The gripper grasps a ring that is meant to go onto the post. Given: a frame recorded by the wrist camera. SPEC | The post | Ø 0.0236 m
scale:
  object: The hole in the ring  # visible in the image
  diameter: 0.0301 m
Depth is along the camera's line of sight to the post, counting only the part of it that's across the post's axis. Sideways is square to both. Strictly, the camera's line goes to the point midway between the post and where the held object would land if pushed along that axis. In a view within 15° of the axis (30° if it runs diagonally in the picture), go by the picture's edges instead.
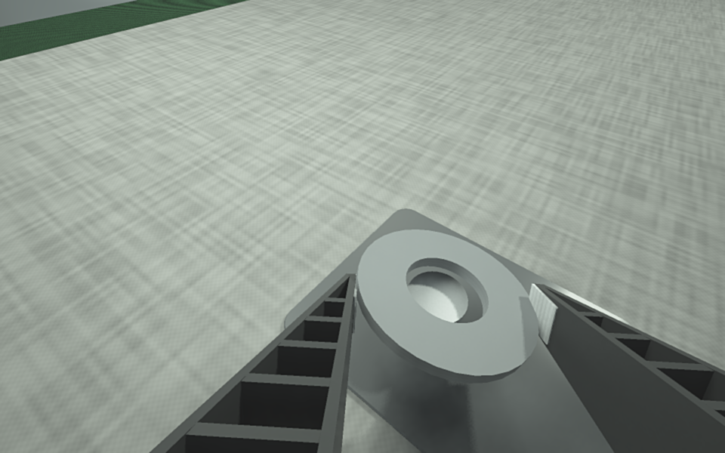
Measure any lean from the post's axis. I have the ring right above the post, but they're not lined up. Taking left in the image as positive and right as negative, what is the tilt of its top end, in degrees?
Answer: -5°

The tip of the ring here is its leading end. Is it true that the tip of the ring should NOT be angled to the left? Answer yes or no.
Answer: yes

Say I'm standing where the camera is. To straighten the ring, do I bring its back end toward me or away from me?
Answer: Toward

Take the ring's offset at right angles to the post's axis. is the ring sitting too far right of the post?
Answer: yes

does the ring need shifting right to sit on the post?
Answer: no

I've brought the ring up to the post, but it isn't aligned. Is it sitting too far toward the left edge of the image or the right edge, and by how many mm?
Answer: The right edge, 2 mm

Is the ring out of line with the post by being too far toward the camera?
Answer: Yes

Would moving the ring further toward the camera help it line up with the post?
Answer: No
